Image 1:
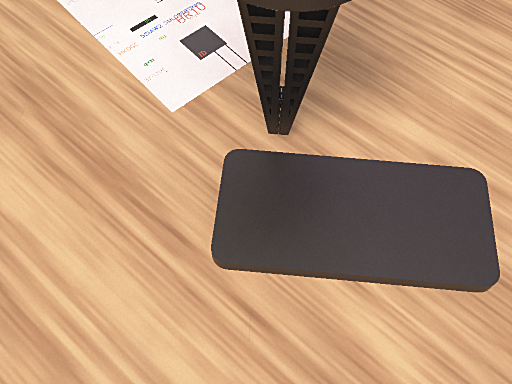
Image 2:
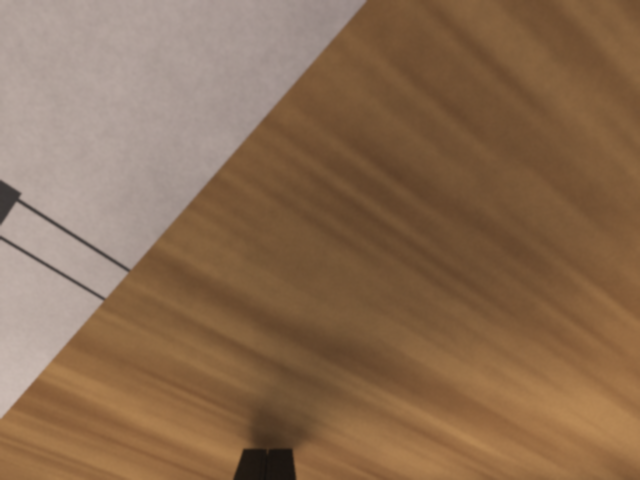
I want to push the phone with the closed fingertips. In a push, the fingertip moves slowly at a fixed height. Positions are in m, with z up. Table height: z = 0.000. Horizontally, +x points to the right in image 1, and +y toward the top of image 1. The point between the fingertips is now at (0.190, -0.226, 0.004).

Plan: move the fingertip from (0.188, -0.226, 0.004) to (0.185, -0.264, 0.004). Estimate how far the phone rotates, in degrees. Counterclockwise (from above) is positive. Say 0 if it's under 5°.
15
